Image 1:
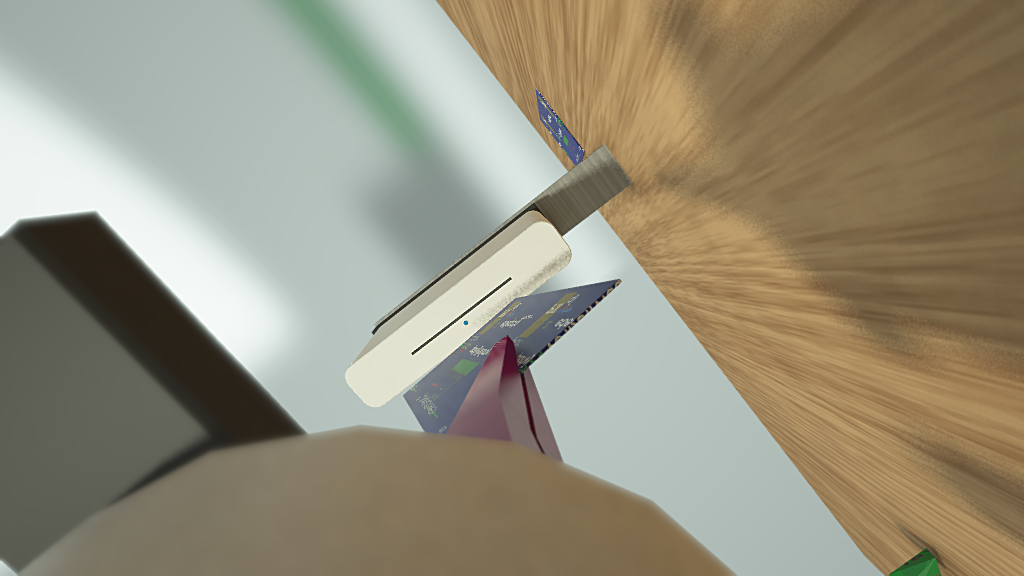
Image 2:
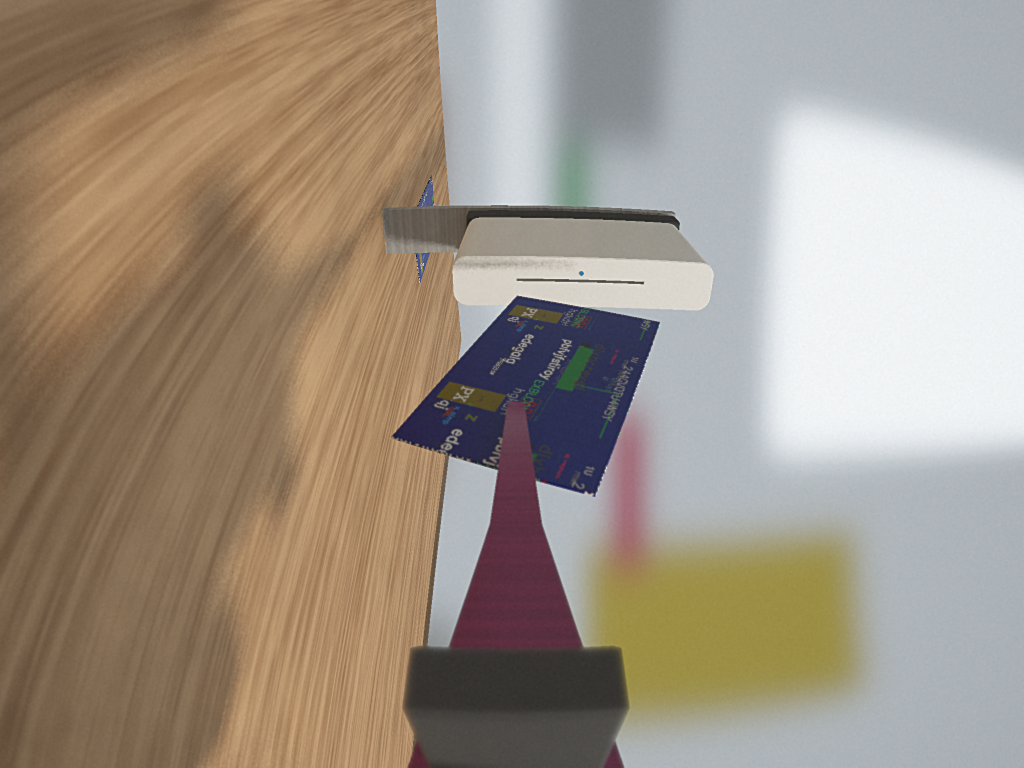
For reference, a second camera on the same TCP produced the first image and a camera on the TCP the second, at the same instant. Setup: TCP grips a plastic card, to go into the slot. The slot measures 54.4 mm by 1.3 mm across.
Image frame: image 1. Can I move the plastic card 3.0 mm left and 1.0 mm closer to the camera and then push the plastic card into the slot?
Not yet. Swing the plastic card's back end 10 degrees left and 19 degrees farther from the camera, pivoting on its tip. Then make that move, and push it straight in.
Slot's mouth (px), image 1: (460, 316)
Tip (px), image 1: (461, 346)
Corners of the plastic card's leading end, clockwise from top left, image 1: (405, 392), (512, 300), (514, 302), (407, 394)
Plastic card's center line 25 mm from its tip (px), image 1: (475, 348)
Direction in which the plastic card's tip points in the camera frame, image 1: [-0.26, 0.06, 0.96]
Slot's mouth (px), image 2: (581, 280)
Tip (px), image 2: (586, 308)
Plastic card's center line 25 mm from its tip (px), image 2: (565, 342)
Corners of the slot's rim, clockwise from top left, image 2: (518, 278), (641, 281), (641, 284), (518, 281)
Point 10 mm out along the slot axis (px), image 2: (583, 289)
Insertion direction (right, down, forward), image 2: [0.02, -0.54, 0.84]
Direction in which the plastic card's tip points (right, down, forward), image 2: [0.38, -0.55, 0.75]
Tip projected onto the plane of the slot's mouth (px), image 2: (578, 274)
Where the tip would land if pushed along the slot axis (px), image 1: (467, 320)
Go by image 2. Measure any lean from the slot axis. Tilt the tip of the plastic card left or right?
Left
